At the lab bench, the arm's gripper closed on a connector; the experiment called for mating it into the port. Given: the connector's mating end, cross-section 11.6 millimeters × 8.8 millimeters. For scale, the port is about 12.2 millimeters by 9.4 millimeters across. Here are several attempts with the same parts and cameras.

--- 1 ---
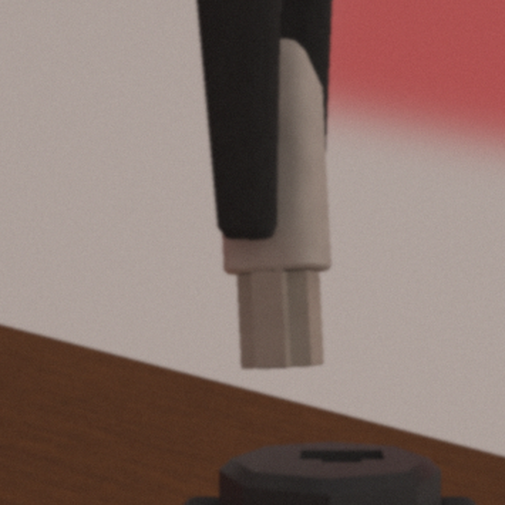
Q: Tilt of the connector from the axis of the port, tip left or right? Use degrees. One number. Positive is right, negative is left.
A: 2.9

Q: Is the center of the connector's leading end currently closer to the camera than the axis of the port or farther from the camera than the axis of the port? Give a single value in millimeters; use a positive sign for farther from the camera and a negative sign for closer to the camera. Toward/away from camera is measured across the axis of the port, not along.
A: 10
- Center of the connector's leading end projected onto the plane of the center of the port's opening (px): (282, 443)
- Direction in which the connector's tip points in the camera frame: [0.05, 1.00, -0.05]

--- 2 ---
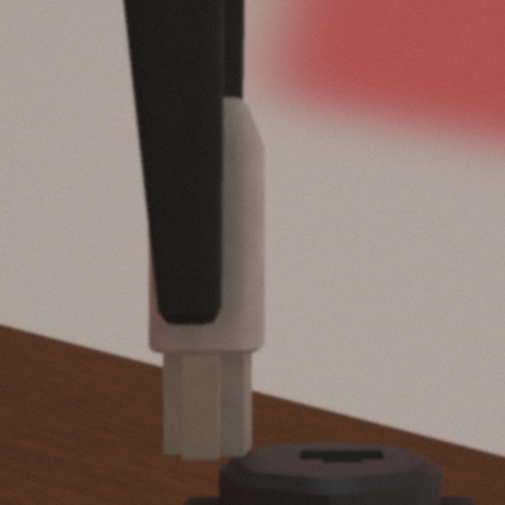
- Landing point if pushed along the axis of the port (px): (208, 454)
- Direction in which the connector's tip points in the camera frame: [0.00, 1.00, 0.02]

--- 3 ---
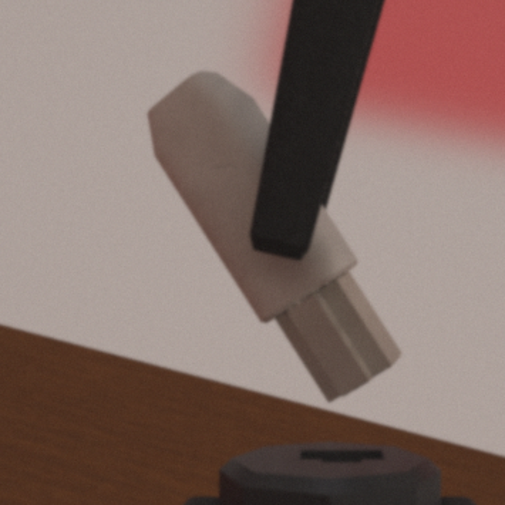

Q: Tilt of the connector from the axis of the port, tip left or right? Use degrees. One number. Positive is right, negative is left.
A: 32.7

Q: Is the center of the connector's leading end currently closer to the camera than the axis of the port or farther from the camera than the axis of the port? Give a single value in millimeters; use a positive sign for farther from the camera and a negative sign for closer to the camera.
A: 2
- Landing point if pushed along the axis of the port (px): (366, 452)
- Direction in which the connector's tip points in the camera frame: [0.54, 0.84, -0.02]

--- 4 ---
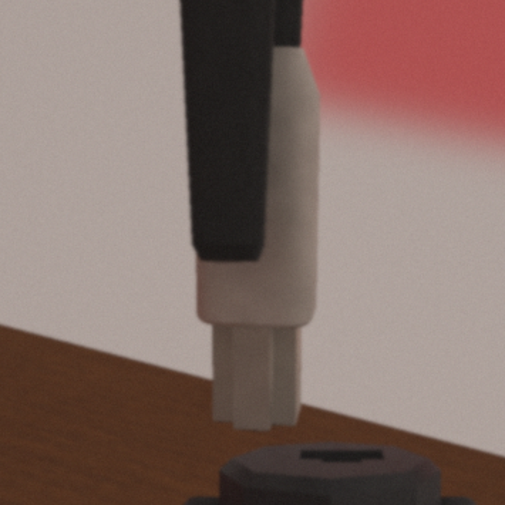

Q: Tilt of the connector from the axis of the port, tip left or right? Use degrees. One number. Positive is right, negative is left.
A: -0.7

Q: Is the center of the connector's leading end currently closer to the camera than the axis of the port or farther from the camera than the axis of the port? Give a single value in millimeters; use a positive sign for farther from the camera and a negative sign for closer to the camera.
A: -2
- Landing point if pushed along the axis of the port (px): (257, 458)
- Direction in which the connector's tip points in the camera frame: [-0.02, 0.97, 0.25]

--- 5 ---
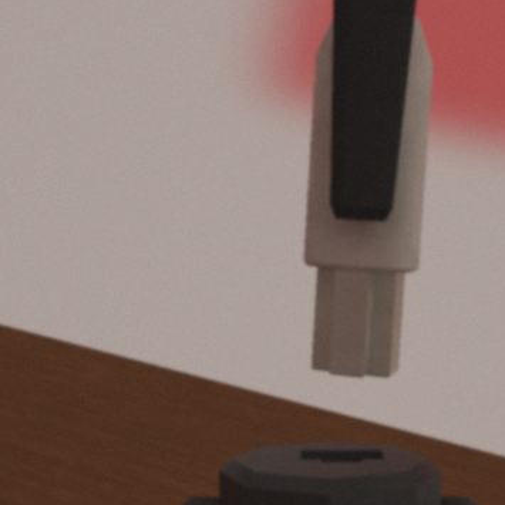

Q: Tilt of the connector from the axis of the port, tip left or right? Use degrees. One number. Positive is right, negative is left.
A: -3.6

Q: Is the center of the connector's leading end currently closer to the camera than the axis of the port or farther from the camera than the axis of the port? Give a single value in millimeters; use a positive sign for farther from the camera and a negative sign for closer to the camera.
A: 0
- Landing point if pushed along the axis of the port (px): (355, 454)
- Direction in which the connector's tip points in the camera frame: [-0.06, 1.00, 0.07]
